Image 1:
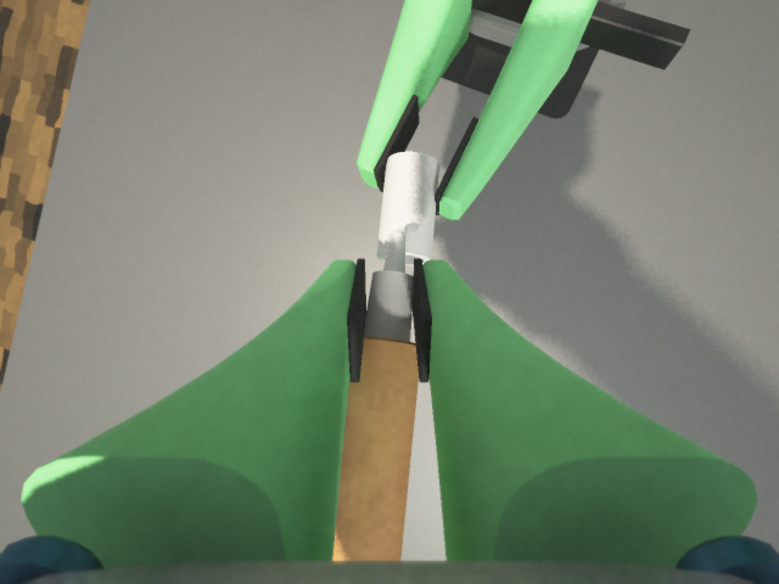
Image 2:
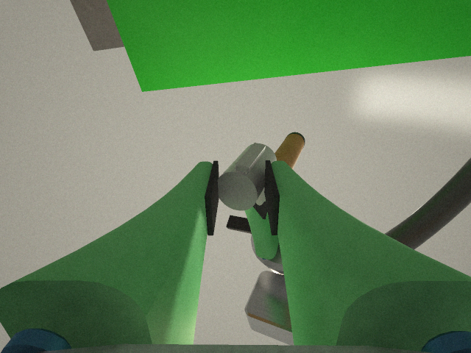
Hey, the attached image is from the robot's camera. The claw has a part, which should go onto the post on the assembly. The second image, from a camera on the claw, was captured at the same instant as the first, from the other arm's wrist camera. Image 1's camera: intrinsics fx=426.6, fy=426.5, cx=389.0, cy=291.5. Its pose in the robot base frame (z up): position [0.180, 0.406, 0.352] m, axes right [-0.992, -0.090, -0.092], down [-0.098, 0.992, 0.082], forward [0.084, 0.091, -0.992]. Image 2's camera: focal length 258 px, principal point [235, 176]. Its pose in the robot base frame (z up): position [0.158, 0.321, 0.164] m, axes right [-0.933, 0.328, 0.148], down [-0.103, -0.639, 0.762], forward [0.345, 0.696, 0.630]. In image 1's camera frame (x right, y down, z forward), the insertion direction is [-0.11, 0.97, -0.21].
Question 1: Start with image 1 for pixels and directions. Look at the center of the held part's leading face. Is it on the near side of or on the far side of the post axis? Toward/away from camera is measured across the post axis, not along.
Far side
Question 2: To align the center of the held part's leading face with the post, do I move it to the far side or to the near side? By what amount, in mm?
21.6 mm to the near side
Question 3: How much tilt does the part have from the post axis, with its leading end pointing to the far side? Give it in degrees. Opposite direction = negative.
4
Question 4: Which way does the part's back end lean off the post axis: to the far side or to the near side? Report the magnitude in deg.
4 degrees to the near side
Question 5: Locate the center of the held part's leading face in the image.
[403, 259]
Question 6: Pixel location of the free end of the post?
[398, 235]
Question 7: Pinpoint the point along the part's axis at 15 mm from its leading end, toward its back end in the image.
[408, 208]
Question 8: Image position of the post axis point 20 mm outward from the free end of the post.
[407, 157]
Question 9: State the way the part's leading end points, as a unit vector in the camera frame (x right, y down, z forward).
[-0.10, 0.98, -0.14]
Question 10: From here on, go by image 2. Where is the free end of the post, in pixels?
[259, 202]
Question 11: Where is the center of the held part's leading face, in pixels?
[259, 159]
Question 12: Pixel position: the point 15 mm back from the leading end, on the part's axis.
[248, 174]
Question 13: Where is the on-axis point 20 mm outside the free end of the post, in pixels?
[245, 225]
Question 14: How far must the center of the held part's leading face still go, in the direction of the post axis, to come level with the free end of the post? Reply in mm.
0.6 mm
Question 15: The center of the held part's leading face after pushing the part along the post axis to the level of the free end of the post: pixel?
[259, 159]
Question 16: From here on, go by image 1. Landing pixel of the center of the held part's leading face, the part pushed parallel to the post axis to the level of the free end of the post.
[403, 261]
